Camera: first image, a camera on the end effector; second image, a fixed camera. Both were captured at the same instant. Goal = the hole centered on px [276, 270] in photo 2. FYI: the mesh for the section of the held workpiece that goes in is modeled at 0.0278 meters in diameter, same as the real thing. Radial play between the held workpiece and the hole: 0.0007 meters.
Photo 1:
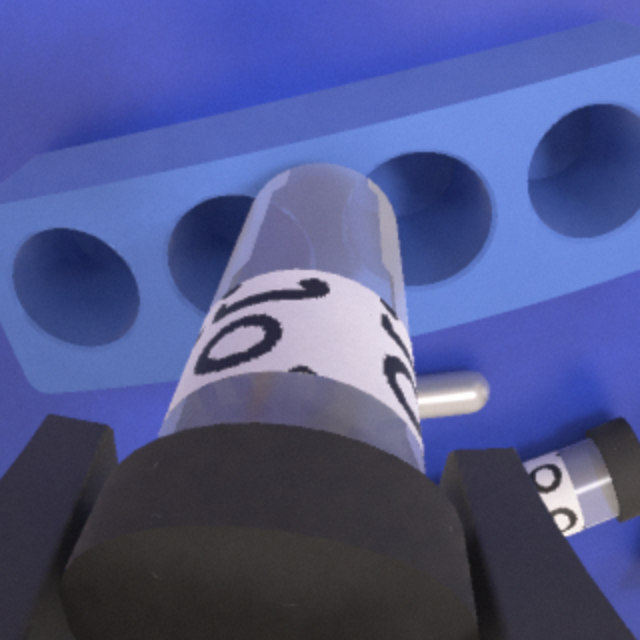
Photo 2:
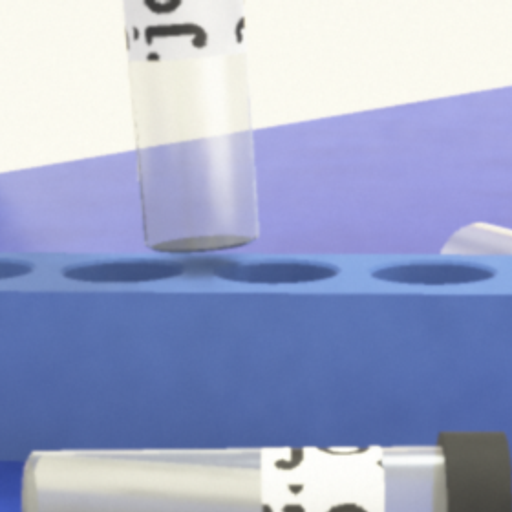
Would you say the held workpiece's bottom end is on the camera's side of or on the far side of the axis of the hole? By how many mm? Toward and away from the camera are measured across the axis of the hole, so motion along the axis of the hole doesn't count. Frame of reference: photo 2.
Far side, 7 mm
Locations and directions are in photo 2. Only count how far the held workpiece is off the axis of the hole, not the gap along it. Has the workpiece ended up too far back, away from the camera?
Yes
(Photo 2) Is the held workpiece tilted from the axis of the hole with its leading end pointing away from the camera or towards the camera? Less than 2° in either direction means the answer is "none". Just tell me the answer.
none
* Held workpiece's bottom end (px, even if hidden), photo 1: (322, 231)
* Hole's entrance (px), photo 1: (420, 223)
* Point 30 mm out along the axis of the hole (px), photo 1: (447, 297)
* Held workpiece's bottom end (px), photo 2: (202, 243)
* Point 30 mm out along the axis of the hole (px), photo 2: (275, 140)
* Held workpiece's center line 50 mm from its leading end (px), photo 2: (184, 23)
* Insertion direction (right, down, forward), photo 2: [0.01, 0.91, 0.41]
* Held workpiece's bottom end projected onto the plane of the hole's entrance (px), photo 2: (202, 266)
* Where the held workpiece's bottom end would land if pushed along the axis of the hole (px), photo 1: (322, 220)
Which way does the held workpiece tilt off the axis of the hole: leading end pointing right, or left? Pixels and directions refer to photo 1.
Right
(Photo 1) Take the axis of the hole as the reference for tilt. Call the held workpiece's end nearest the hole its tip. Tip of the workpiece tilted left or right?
Right
